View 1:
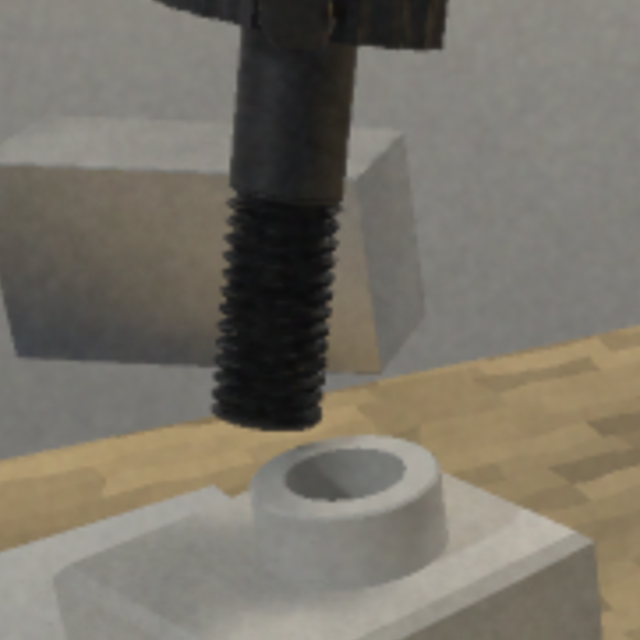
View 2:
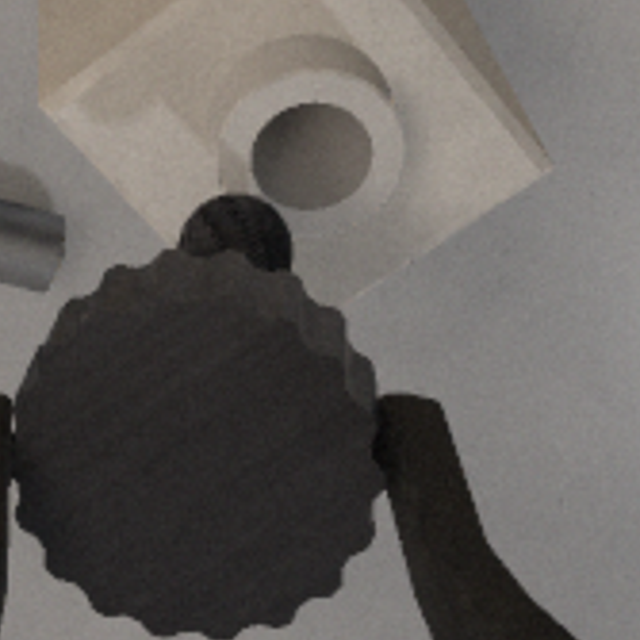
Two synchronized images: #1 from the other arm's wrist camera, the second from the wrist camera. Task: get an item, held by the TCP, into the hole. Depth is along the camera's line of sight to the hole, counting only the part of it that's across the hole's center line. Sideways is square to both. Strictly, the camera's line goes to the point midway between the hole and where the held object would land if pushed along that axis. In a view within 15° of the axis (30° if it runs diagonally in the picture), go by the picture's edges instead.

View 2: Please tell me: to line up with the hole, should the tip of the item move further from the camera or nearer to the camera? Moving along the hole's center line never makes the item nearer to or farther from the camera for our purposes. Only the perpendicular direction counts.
Nearer
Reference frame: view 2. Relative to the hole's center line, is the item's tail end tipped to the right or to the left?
Left
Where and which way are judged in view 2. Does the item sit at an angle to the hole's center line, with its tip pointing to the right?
Yes
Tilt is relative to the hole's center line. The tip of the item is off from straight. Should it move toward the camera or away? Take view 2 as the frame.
toward
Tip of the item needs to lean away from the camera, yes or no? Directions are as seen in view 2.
No
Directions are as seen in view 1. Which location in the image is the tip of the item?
[266, 417]
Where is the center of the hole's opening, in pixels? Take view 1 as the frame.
[345, 474]
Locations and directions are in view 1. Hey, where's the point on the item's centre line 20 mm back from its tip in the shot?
[282, 240]
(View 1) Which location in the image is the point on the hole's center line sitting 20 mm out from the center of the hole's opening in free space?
[319, 304]
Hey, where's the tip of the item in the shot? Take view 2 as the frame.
[236, 244]
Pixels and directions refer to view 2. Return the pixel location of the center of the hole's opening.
[311, 157]
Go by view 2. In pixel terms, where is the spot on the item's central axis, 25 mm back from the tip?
[218, 333]
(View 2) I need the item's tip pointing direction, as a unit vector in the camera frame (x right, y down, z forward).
[0.17, -0.26, 0.95]
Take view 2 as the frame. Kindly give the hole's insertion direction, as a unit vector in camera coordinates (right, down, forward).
[0.00, -0.46, 0.89]
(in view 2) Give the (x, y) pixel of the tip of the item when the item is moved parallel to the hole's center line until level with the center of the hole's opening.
[233, 225]
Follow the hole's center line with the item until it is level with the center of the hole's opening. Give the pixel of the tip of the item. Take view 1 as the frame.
[271, 448]
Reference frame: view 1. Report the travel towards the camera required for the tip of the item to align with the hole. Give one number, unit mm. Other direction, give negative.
9
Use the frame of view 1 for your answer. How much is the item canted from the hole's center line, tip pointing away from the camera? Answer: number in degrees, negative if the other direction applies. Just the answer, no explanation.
-8
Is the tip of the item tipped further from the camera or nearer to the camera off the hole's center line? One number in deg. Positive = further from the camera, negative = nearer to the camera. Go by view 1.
-8
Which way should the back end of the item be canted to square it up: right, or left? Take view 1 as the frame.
It should be canted left.
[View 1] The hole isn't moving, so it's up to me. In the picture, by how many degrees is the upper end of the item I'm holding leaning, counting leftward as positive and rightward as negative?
-13°
